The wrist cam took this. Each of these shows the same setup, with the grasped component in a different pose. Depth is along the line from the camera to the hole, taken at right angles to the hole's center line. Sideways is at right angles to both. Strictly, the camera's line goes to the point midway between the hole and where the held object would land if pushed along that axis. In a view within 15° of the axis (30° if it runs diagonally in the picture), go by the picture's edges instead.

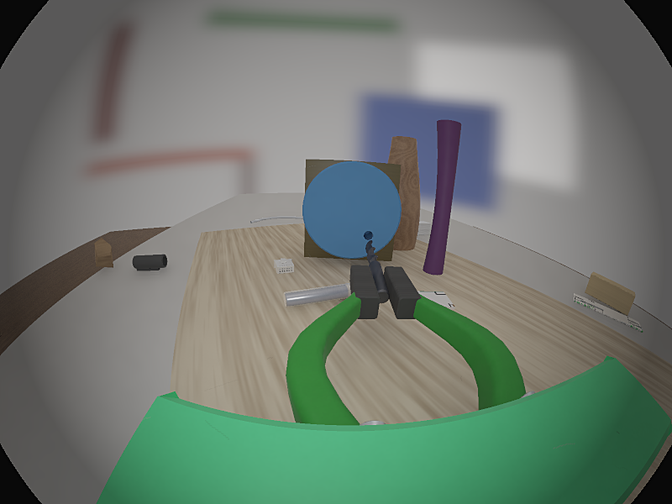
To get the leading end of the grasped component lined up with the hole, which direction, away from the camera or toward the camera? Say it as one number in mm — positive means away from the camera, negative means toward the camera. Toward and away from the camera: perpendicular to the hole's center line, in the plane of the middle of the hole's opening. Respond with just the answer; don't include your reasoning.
-3.8
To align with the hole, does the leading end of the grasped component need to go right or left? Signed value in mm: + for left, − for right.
-1.8
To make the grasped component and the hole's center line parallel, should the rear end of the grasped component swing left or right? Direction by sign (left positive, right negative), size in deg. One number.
-1
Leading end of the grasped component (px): [369, 243]
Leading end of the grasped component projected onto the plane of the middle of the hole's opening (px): [367, 240]
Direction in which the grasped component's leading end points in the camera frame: [0.06, -0.33, 0.94]

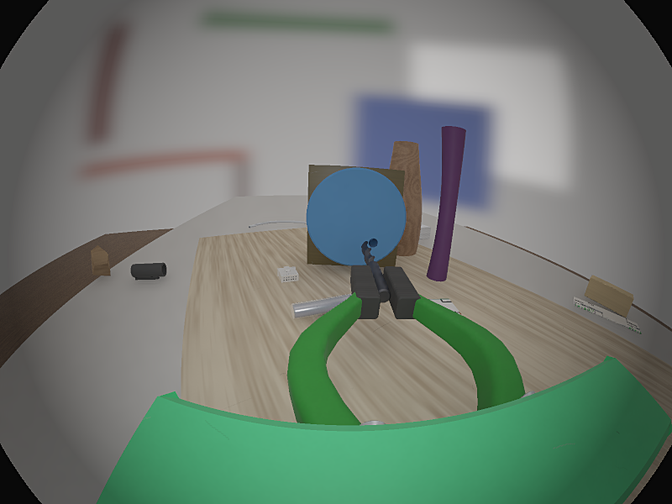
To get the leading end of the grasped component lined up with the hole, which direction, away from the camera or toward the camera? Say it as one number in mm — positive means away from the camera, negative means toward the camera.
4.0
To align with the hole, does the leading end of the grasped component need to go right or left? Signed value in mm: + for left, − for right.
-7.3
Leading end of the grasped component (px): [364, 244]
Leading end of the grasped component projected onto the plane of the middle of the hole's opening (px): [363, 242]
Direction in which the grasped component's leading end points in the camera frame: [0.01, -0.32, 0.95]

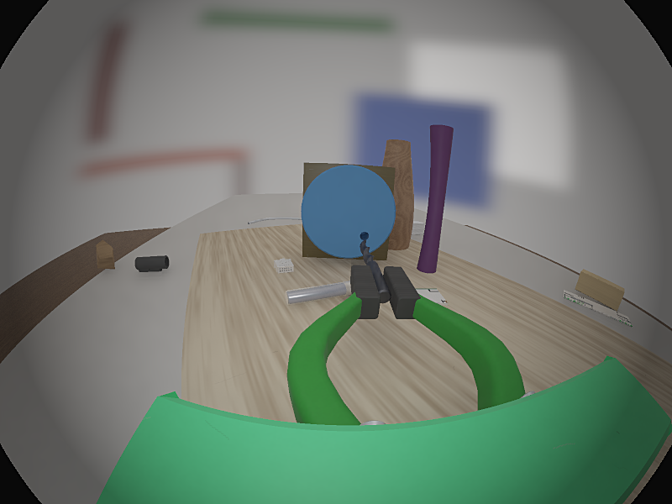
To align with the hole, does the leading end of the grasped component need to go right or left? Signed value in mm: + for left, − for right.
-3.4
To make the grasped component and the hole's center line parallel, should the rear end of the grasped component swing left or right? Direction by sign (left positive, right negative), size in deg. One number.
1
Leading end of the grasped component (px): [363, 243]
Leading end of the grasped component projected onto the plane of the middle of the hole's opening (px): [360, 237]
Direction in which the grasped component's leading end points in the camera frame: [-0.01, -0.33, 0.94]

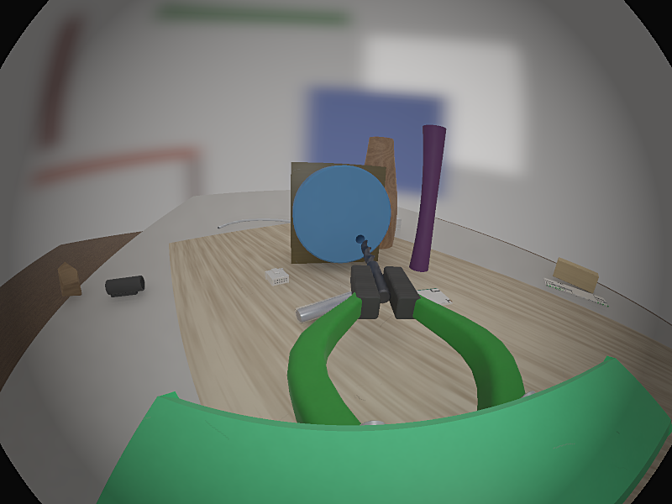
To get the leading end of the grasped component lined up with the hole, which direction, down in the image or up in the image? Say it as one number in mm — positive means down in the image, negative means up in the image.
0.0
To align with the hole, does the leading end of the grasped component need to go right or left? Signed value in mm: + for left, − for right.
0.0
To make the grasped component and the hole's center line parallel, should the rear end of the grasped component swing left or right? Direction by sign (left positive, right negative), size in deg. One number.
-11
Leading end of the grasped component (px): [364, 243]
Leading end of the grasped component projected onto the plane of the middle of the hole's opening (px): [360, 239]
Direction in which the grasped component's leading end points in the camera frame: [0.01, -0.33, 0.94]

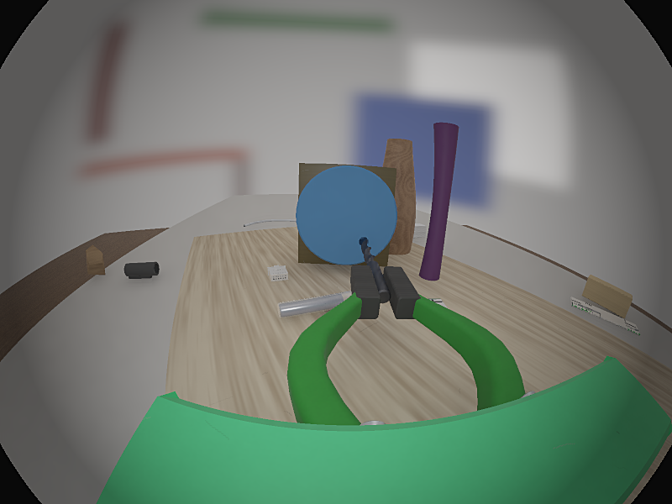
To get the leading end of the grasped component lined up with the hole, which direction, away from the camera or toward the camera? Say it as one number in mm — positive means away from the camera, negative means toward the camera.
0.0
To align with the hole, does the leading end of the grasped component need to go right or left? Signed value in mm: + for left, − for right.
0.0
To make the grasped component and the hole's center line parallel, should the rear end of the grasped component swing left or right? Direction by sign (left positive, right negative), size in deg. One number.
0
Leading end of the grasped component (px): [364, 243]
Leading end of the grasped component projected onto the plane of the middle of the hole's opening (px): [363, 241]
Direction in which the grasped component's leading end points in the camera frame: [0.01, -0.33, 0.94]

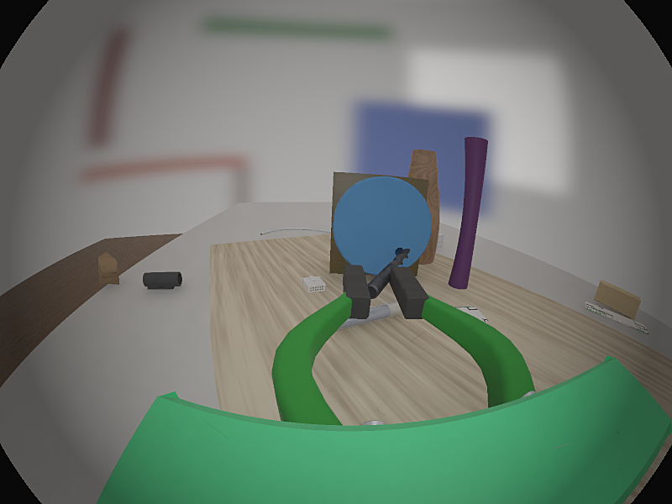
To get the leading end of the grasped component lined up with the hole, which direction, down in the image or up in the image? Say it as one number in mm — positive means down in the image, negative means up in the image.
2.8
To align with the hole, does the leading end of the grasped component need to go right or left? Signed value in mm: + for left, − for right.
3.6
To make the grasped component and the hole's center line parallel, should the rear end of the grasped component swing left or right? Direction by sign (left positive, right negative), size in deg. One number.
-27
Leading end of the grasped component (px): [406, 252]
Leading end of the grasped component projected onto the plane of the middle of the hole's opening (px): [403, 249]
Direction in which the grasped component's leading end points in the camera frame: [0.46, -0.23, 0.86]

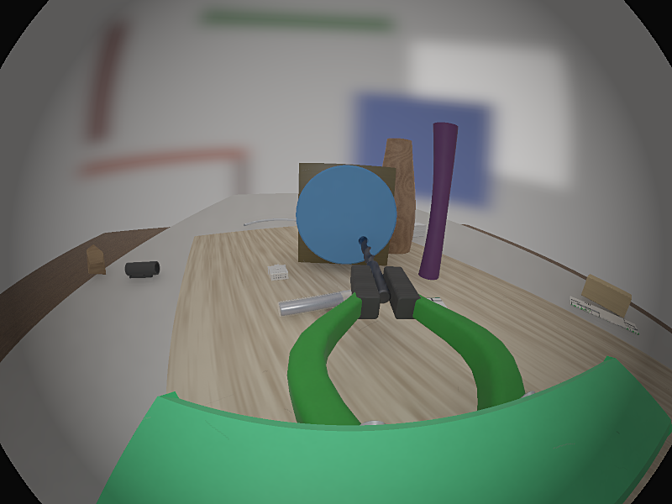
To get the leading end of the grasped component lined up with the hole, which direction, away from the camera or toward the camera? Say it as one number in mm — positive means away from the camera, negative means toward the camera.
0.0
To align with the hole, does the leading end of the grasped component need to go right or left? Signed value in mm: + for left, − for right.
0.0
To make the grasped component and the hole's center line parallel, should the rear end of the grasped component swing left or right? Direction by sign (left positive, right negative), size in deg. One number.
0
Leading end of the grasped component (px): [364, 243]
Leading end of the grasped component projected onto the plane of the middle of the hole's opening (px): [363, 241]
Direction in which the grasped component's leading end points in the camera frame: [0.01, -0.34, 0.94]
